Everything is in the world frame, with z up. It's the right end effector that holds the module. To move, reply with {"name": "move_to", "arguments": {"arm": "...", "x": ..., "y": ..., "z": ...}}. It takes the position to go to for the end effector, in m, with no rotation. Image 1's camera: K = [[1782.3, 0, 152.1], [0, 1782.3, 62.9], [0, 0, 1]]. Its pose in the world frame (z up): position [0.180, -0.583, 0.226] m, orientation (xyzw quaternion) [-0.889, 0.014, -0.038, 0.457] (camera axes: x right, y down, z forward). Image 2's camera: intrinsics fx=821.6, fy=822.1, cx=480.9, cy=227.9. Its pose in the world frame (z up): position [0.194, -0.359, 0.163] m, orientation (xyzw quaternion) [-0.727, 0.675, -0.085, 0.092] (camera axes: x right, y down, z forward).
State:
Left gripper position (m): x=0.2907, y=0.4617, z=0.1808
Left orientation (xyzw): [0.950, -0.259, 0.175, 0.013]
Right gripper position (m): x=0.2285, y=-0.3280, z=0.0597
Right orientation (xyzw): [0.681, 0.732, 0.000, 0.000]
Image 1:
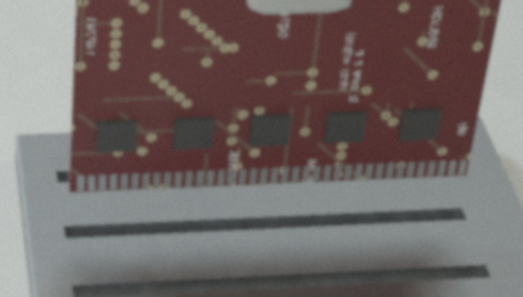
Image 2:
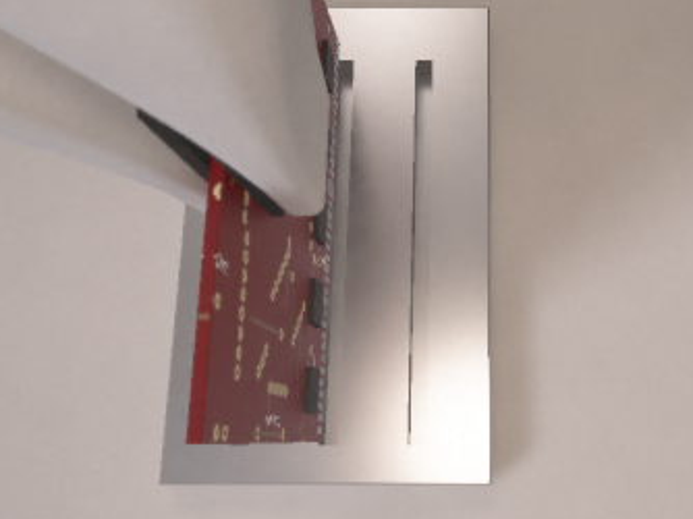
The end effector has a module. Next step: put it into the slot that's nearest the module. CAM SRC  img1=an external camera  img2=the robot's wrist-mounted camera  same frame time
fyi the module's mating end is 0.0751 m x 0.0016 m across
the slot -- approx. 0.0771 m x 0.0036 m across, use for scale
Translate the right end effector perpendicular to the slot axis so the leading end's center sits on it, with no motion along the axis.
{"name": "move_to", "arguments": {"arm": "right", "x": 0.2289, "y": -0.3282, "z": 0.0597}}
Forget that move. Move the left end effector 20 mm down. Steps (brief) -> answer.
Now at x=0.2907, y=0.4617, z=0.1808
Move by x=0.0000, y=0.0000, z=-0.0200
x: 0.2907 + 0.0000 = 0.2907
y: 0.4617 + 0.0000 = 0.4617
z: 0.1808 - 0.0200 = 0.1608
=> {"name": "move_to", "arguments": {"arm": "left", "x": 0.2907, "y": 0.4617, "z": 0.1608}}
